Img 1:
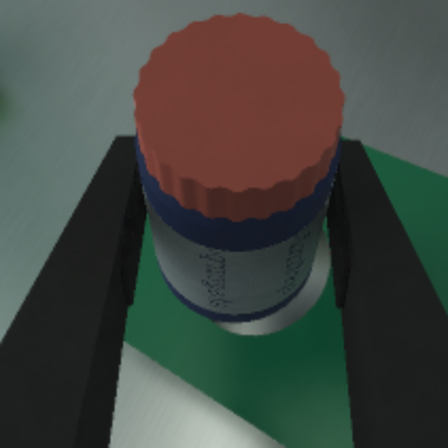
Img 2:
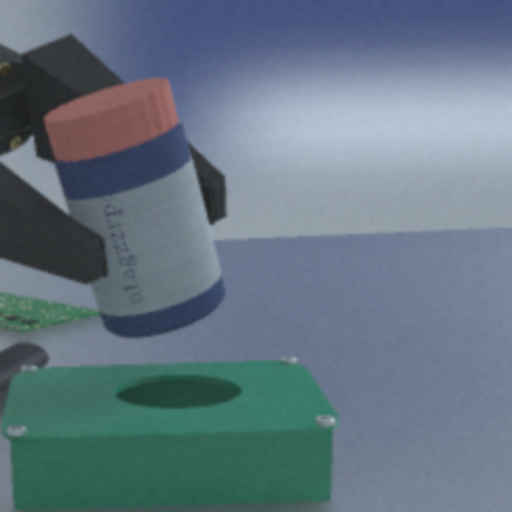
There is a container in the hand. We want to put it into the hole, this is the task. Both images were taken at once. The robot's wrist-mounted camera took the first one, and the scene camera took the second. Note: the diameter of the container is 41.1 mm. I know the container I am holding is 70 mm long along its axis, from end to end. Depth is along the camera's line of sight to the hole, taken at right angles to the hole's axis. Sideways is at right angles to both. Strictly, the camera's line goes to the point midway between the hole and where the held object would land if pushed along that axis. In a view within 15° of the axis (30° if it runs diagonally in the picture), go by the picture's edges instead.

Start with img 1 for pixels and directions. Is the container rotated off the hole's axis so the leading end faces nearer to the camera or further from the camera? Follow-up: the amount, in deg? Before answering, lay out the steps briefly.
Leading end at (236, 245)
50 mm back along its center line: (238, 149)
If it were straight, that would be at (173, 144)
The difference has a component of 33.3 px nearer to the camera
At about 3.88 px/mm, that's 33.3 / 3.88 = 8.6 mm
Its upper end leans asin(8.6 / 50) = 10° that way, so its leading end points further from the camera
Answer: further, 10°

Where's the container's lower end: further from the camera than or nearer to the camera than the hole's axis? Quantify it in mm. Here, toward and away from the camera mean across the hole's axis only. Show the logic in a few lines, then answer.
Img 1: leading end at (236, 245), hole at (258, 261)
Img 2: leading end at (165, 313), hole at (177, 390)
Let g be the gap along the axis, d the offset away from img 1's camera, and s the offset to the right in img 1
s ≈ -2.8 mm
In img 1 it looks 6.5 mm out along the axis: 0.46 g + 0.89 d + 0.01 s = 6.5
In img 2 it looks 25.1 mm out along the axis: 0.96 g - 0.11 d - 0.24 s = 25.1
Solving: g = 24.8 mm, d = -5.5 mm
Answer: nearer, 5.5 mm

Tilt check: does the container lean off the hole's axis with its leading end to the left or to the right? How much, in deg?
left, 12°
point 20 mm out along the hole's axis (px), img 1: (240, 231)
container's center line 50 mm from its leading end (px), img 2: (123, 164)
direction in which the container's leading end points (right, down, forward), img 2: [0.29, 0.85, 0.43]
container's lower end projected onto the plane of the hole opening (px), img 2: (166, 387)
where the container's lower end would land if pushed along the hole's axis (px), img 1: (259, 281)
